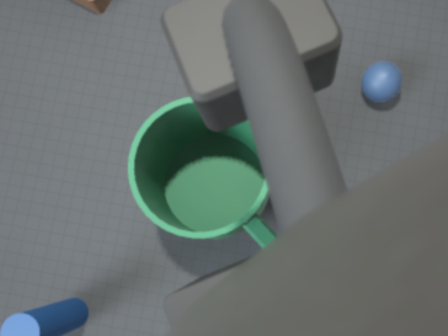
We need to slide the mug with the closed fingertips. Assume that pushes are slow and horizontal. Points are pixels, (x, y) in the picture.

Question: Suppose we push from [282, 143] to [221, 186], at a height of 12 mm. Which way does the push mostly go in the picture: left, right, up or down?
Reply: left

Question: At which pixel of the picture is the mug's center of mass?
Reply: [215, 184]

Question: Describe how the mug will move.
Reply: It slides along with almost no turn.
